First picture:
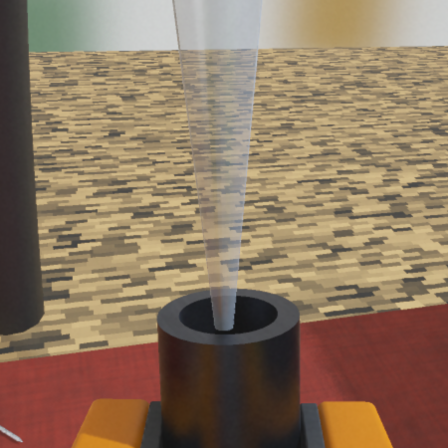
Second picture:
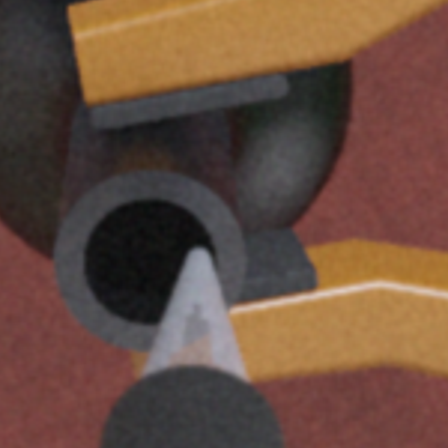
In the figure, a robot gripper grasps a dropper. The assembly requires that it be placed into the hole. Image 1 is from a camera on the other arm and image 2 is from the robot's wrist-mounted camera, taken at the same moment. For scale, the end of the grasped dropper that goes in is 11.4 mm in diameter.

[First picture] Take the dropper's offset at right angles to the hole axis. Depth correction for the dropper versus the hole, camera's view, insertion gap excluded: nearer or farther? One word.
farther
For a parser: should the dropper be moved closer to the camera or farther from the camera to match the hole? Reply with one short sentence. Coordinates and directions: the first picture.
It should be moved farther from the camera.
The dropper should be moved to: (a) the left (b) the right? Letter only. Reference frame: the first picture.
b
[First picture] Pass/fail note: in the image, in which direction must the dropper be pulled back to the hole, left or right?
Right
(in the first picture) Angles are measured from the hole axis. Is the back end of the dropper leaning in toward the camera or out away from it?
away
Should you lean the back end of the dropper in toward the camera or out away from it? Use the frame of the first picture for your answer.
toward
